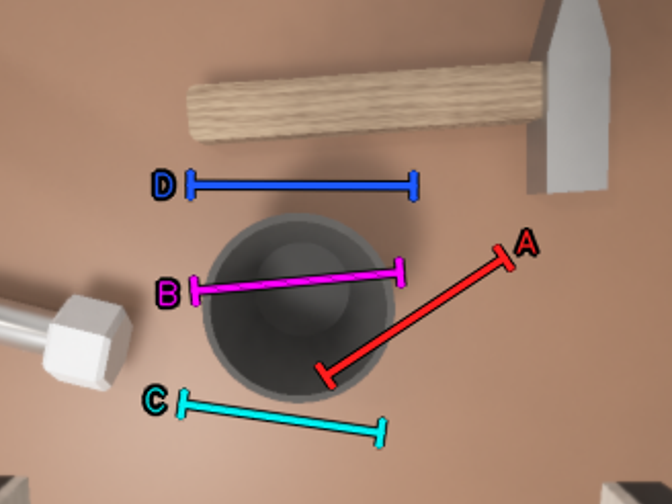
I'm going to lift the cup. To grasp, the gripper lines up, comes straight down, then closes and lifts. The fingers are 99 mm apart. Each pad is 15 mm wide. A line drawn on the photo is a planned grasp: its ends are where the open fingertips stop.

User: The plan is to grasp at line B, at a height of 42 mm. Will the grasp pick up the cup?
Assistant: Yes.
